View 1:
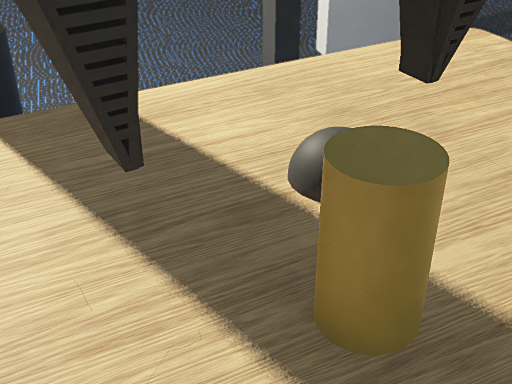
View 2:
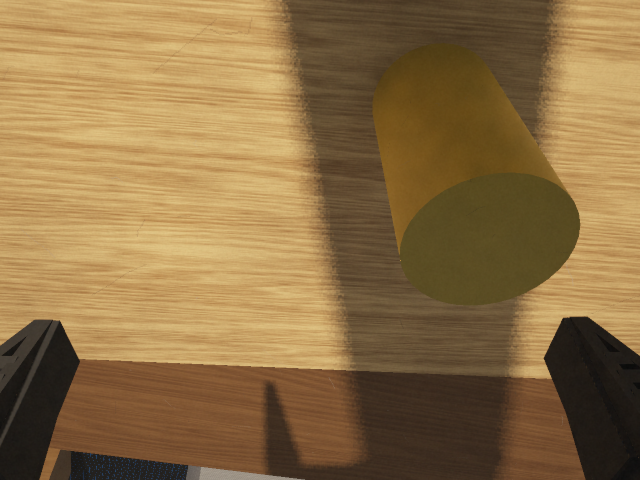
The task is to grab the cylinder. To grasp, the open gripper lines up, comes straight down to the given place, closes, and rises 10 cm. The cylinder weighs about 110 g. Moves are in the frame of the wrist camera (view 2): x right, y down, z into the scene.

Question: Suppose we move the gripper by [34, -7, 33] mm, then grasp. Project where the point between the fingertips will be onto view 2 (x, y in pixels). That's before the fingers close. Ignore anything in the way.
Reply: [438, 289]

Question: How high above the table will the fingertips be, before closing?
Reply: 77 mm

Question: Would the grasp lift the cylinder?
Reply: No.

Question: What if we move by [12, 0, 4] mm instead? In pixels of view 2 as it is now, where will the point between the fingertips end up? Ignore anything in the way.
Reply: [365, 335]

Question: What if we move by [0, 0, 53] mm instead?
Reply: [315, 307]

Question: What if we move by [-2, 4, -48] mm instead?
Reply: [287, 451]

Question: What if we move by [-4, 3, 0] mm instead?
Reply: [292, 352]

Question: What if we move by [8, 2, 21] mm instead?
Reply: [346, 331]

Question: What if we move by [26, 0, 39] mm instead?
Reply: [406, 313]
